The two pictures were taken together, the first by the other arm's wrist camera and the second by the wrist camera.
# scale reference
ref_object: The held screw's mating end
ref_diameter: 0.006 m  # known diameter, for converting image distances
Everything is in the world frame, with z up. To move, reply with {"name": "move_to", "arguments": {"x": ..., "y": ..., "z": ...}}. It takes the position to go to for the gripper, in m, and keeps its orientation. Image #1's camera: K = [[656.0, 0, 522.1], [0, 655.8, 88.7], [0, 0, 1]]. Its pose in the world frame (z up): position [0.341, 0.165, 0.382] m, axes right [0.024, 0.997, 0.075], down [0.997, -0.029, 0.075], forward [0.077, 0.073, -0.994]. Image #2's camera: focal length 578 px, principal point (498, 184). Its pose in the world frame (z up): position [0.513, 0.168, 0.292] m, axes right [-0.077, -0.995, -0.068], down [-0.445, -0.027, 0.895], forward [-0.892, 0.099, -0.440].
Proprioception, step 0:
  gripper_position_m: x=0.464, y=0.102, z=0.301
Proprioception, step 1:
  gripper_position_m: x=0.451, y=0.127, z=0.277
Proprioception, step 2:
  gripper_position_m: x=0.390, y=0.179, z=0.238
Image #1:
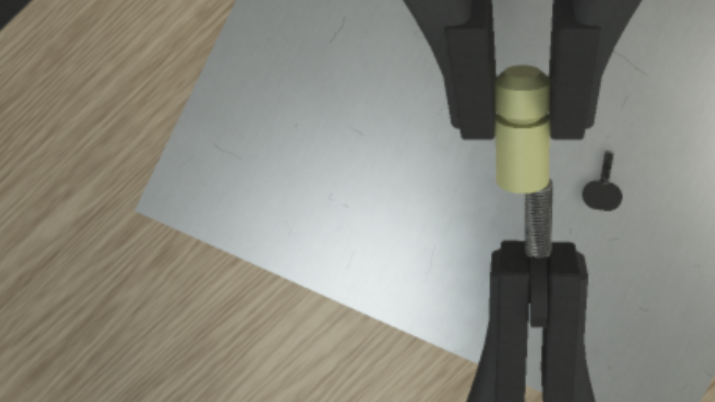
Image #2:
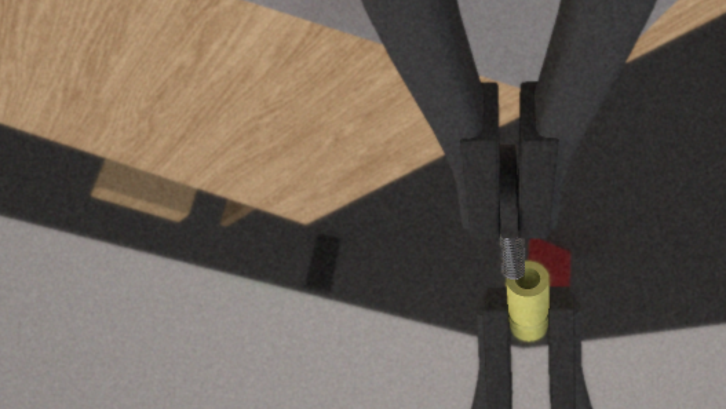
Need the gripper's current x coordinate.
0.390 m

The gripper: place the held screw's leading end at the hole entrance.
{"name": "move_to", "arguments": {"x": 0.389, "y": 0.175, "z": 0.239}}
